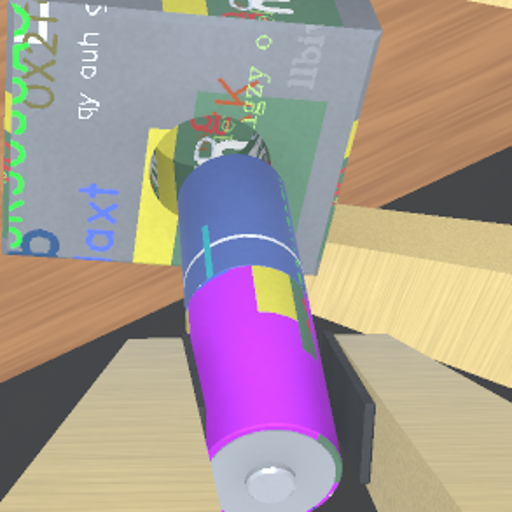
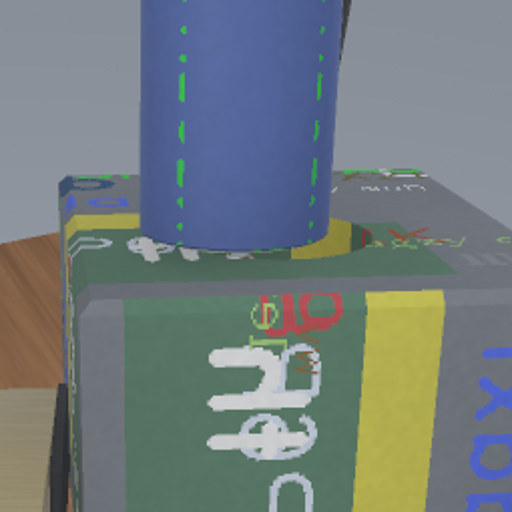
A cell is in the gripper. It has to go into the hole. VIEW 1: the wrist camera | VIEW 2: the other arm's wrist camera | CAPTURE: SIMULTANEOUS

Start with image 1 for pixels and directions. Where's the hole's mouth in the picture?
(209, 170)

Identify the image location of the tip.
(231, 200)

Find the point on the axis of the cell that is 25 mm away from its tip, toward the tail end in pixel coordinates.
(248, 319)

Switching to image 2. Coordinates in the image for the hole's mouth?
(271, 234)

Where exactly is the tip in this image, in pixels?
(233, 233)

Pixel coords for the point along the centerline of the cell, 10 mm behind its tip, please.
(237, 96)

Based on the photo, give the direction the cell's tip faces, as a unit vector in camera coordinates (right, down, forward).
[0.00, 0.92, 0.40]

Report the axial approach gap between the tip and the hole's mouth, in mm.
1.0

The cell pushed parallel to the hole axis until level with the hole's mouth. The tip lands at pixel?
(232, 245)

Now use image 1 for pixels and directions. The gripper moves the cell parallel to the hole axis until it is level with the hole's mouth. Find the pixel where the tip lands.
(231, 196)

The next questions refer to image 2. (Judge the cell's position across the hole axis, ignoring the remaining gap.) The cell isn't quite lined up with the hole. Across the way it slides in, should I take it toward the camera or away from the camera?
away

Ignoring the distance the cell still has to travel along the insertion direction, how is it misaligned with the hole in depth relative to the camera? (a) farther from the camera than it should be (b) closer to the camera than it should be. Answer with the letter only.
b

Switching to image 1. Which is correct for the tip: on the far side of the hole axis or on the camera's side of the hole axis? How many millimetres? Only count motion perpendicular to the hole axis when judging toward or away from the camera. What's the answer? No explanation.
4.4 mm to the far side

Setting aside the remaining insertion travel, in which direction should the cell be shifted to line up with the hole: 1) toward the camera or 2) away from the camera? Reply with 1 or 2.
1
